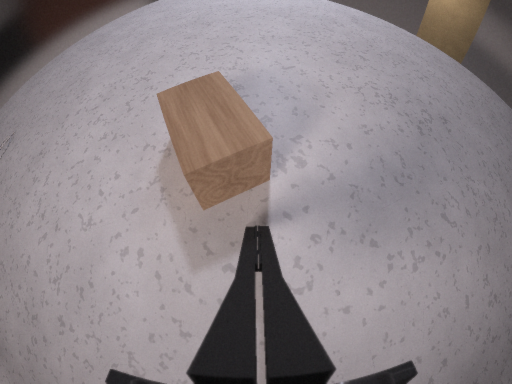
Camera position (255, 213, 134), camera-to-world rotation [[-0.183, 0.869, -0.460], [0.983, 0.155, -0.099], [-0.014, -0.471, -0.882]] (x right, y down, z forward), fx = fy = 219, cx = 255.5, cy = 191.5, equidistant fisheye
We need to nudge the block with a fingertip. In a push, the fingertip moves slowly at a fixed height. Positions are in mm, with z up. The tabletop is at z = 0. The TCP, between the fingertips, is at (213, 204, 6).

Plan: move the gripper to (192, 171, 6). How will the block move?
It slides, and turns clockwise by about 10° (seen from above).
